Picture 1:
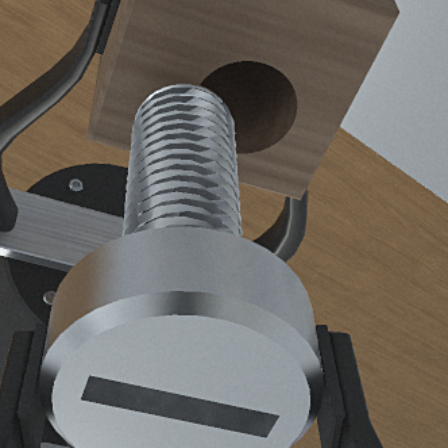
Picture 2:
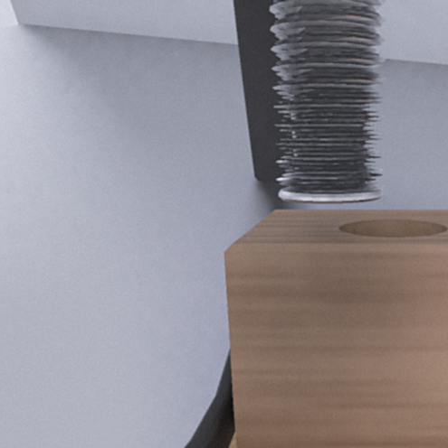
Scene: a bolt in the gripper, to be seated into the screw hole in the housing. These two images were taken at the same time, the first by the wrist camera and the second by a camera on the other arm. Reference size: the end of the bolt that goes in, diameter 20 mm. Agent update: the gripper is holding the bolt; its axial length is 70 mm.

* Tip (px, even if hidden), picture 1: (183, 125)
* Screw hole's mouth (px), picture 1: (244, 109)
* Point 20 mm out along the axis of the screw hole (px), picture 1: (250, 165)
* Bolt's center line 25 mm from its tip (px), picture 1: (182, 201)
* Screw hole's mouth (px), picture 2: (393, 227)
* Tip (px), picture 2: (331, 197)
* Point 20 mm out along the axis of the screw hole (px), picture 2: (394, 121)
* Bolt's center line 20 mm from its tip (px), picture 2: (329, 84)
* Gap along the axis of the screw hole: 6 mm
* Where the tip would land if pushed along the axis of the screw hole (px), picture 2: (331, 231)
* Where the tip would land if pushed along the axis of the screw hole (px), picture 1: (183, 109)

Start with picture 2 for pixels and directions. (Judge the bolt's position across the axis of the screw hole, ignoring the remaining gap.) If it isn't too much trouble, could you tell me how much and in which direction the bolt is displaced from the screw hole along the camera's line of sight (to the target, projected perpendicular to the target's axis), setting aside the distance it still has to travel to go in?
4 mm toward the camera

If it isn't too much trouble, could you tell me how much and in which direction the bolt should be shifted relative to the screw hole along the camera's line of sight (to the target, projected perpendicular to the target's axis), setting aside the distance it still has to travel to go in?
4 mm away from the camera
